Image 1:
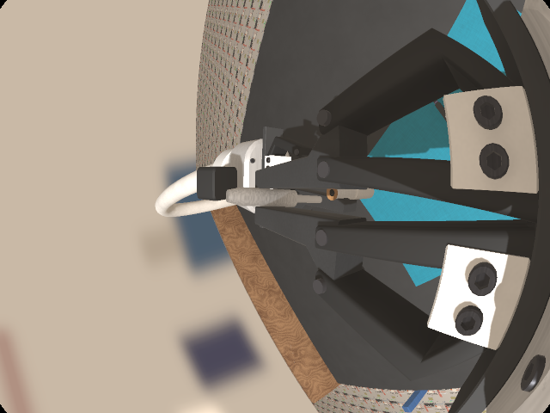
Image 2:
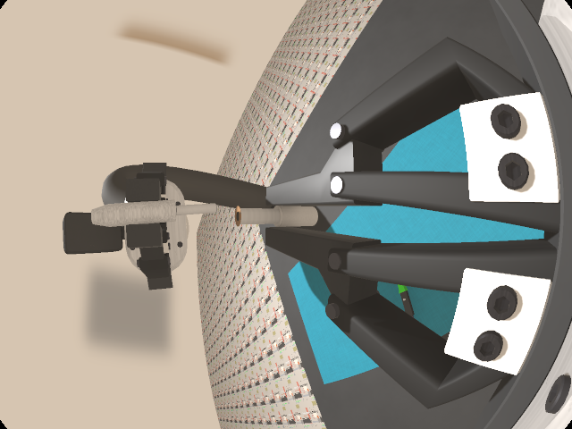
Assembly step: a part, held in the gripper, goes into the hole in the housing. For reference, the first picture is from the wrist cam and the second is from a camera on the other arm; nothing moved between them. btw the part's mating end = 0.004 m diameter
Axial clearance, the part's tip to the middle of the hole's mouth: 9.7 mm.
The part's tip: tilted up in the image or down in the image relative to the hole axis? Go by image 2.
Up
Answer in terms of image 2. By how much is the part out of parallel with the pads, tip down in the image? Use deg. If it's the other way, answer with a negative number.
-2
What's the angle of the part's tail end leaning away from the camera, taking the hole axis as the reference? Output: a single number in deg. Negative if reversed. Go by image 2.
-6
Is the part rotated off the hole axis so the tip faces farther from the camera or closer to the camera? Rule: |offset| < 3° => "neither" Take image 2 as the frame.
Farther
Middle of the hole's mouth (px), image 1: (331, 192)
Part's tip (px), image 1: (320, 199)
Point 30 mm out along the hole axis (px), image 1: (291, 194)
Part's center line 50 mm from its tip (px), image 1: (232, 196)
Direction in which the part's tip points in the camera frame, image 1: [0.89, 0.02, 0.45]
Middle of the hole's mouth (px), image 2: (237, 216)
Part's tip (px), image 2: (216, 207)
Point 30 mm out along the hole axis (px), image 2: (168, 216)
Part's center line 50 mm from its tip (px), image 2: (98, 216)
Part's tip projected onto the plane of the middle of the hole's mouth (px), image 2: (237, 208)
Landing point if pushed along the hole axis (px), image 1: (332, 198)
